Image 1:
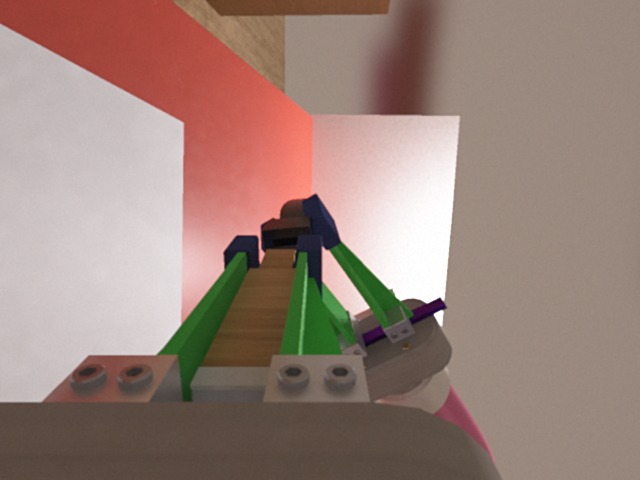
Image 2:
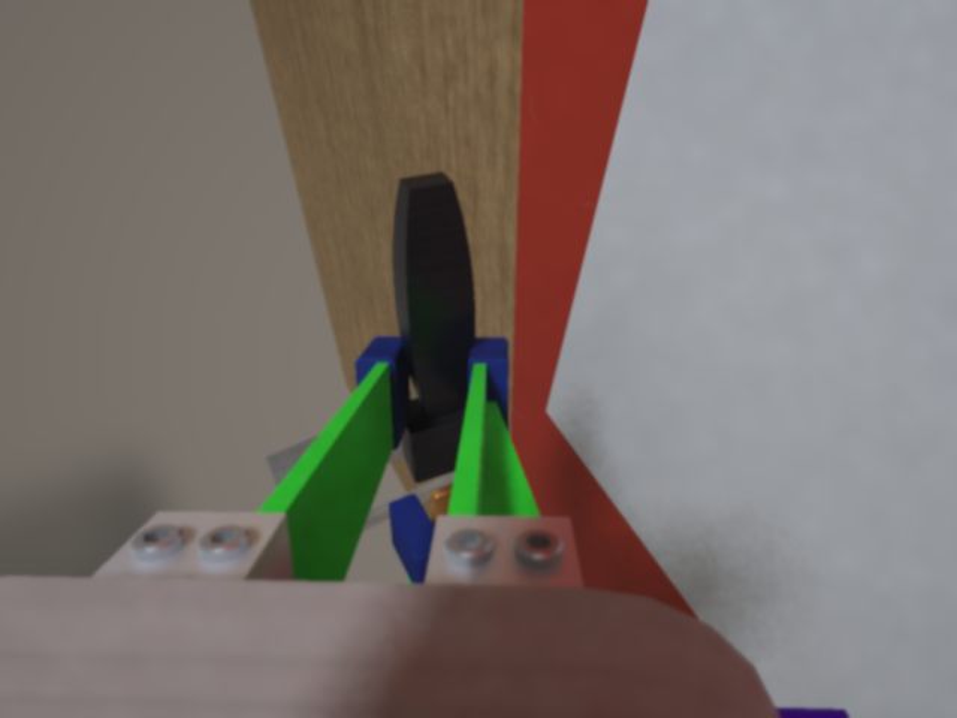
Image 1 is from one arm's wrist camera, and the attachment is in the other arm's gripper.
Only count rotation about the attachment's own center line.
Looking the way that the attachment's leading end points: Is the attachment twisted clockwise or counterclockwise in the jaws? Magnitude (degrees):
counterclockwise, 25°
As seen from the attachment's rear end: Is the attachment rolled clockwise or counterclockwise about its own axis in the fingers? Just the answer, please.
counterclockwise
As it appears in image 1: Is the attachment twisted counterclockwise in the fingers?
no
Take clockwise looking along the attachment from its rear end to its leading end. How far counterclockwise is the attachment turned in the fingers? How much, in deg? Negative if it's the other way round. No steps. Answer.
+25
